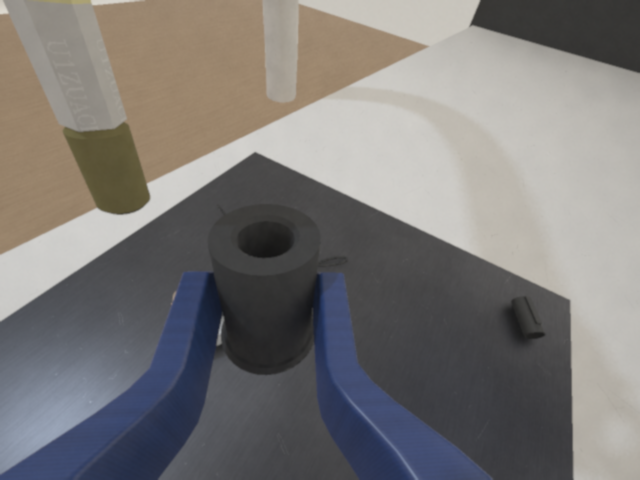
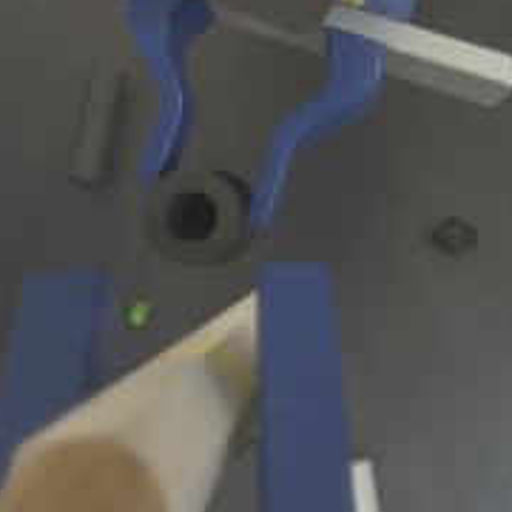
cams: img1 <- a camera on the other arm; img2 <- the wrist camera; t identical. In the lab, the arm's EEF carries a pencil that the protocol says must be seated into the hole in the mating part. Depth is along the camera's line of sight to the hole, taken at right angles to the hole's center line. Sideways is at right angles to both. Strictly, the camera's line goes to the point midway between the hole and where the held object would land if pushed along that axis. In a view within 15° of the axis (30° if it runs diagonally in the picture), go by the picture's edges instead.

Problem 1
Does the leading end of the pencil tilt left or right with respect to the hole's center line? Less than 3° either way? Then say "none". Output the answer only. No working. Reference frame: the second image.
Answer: none

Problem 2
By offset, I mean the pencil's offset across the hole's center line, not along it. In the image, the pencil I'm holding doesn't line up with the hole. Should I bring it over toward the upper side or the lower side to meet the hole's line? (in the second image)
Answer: upper

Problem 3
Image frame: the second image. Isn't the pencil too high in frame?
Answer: No
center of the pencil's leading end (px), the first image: (126, 204)
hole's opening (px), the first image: (265, 234)
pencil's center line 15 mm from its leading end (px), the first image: (92, 116)
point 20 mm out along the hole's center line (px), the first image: (260, 112)
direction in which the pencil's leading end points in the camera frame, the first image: [-0.11, 0.76, 0.64]
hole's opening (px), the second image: (190, 216)
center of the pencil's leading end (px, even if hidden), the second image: (302, 286)
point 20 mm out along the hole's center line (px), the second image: (169, 215)
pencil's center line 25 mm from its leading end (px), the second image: (291, 298)
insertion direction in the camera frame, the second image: [0.00, 0.06, 1.00]
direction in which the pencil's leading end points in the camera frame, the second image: [0.02, 0.06, 1.00]
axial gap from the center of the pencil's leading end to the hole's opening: 0.9 mm
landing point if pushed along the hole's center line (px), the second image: (302, 285)
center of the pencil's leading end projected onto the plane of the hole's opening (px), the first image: (127, 209)

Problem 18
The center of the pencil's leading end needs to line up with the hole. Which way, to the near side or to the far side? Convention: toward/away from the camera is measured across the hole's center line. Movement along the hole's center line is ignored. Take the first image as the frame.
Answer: near side

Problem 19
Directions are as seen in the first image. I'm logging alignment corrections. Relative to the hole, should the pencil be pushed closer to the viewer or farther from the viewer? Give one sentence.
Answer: It should be pushed closer to the viewer.

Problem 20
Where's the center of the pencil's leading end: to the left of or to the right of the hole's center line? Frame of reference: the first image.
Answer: left

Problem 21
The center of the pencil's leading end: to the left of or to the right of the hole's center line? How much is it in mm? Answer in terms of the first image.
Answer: 20.7 mm left
